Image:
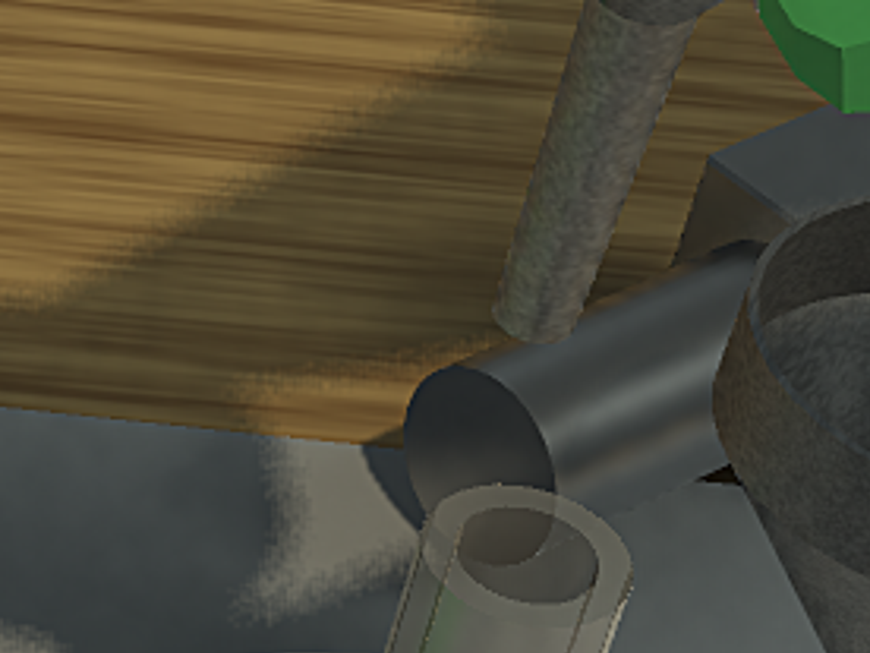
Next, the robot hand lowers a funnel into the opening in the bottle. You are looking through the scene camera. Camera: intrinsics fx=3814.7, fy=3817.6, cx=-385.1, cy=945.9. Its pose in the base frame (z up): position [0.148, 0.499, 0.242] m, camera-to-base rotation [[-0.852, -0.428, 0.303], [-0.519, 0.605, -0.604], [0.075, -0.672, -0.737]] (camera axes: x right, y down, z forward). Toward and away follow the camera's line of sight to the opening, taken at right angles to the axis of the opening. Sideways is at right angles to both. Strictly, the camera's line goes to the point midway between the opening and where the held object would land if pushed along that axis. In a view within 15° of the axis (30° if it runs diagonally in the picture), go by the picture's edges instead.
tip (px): (533, 316)
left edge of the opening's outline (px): (456, 534)
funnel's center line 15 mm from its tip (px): (602, 117)
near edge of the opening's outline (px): (512, 599)
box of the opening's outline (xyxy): [454, 507, 599, 604]
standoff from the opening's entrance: 12 mm
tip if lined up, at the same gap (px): (576, 408)
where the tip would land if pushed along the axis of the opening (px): (487, 462)
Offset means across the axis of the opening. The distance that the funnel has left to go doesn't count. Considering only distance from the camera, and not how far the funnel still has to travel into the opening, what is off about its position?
It is too far from the camera
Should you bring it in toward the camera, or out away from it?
In toward the camera
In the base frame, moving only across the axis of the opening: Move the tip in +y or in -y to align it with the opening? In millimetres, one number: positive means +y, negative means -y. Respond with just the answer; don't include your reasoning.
7
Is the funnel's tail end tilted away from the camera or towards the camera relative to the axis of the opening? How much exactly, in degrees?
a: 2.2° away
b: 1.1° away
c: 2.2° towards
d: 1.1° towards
c
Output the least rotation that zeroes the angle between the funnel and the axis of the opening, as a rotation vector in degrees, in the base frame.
[2, 2, 0]
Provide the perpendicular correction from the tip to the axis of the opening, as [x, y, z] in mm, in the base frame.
[-5.4, 6.7, 0.0]
